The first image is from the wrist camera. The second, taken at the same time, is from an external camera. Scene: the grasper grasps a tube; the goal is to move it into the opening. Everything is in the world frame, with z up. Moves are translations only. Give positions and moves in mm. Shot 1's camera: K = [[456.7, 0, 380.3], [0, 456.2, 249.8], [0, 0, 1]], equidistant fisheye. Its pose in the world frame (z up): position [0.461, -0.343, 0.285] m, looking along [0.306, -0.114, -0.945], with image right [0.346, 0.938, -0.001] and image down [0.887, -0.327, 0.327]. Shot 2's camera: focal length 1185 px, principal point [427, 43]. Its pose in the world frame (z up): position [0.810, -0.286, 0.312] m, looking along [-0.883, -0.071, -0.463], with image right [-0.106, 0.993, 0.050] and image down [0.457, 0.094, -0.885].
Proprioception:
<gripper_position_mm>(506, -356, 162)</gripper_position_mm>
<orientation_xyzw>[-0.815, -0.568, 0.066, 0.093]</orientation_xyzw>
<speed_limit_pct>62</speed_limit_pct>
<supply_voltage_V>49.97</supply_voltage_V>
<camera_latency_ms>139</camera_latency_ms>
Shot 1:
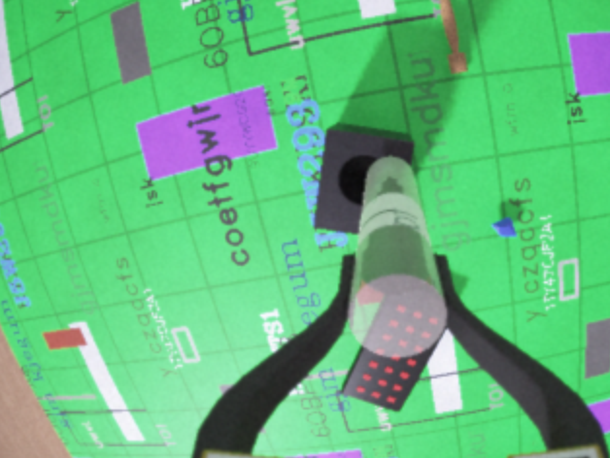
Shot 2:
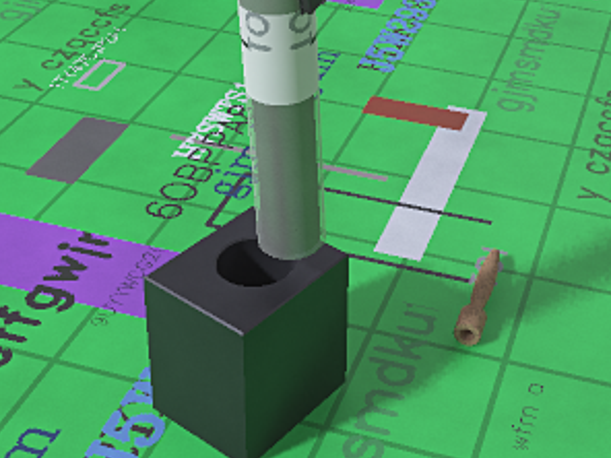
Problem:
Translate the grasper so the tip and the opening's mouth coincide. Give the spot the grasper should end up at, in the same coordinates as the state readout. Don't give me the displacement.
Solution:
(504, -369, 150)
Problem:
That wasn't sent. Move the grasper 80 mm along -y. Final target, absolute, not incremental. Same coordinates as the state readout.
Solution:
(506, -436, 162)
